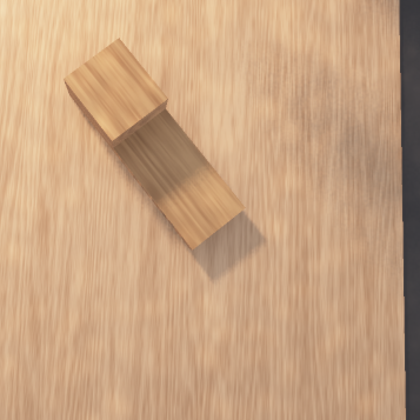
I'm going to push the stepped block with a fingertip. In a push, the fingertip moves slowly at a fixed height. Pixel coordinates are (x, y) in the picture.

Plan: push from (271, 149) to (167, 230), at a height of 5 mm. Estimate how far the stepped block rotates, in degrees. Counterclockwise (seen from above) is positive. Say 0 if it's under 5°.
-32
